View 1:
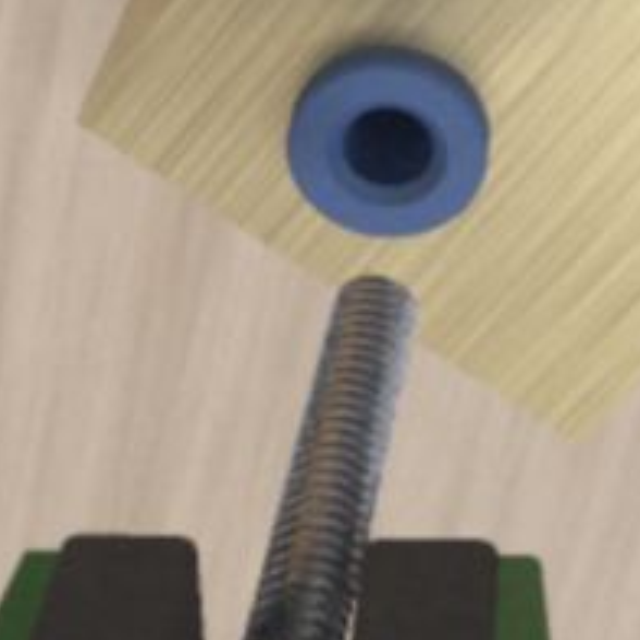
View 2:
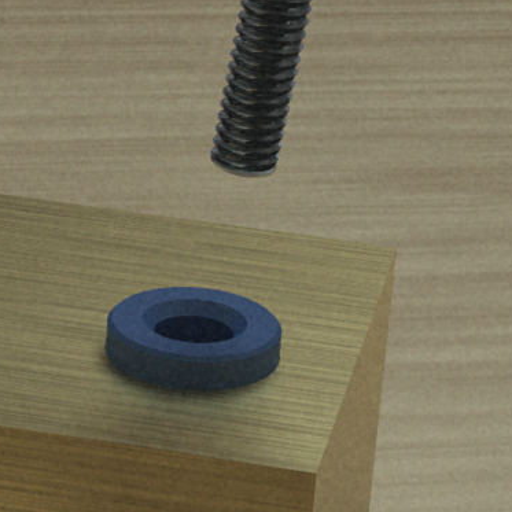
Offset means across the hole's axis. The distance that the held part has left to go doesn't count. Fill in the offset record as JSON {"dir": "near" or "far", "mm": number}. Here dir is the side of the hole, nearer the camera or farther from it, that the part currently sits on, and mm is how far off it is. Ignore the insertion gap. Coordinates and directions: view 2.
{"dir": "far", "mm": 2.1}
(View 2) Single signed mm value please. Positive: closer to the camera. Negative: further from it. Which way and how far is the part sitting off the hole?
-2.1
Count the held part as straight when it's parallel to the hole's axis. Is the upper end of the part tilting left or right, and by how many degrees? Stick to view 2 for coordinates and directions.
Right, 7 degrees
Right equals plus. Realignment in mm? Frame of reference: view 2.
-3.1 mm
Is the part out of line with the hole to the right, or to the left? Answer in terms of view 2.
right
